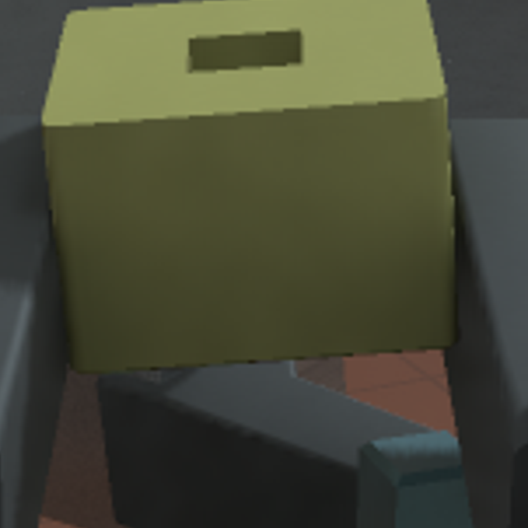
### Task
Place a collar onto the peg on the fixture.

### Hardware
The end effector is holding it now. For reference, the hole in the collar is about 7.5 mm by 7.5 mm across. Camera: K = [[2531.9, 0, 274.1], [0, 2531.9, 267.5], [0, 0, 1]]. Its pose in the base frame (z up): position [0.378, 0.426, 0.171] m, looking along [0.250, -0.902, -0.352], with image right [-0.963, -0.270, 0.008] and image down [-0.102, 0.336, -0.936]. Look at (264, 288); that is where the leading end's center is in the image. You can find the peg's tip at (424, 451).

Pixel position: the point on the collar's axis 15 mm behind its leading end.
(246, 75)

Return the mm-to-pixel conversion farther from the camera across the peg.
6.1

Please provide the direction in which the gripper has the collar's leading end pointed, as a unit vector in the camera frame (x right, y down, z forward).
[0.08, 0.92, 0.38]

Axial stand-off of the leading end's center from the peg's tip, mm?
11.5 mm

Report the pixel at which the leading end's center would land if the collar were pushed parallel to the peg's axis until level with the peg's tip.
(263, 444)

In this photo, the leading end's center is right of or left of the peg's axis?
Left

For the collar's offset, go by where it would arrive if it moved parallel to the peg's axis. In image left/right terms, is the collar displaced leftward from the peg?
Yes

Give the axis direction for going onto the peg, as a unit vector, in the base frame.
[0.00, 0.00, -1.00]

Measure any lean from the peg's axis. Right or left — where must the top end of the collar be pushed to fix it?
It must be pushed to the right.

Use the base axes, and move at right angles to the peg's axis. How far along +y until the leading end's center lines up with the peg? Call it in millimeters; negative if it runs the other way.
-2.0

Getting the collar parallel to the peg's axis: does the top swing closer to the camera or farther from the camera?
Farther

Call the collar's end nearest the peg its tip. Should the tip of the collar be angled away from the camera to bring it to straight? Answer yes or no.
no

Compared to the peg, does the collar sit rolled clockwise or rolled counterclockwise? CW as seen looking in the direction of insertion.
Clockwise

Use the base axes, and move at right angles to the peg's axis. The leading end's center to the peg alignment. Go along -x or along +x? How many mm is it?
-x, 10.9 mm

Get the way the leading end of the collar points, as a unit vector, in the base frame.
[-0.07, -0.05, -1.00]
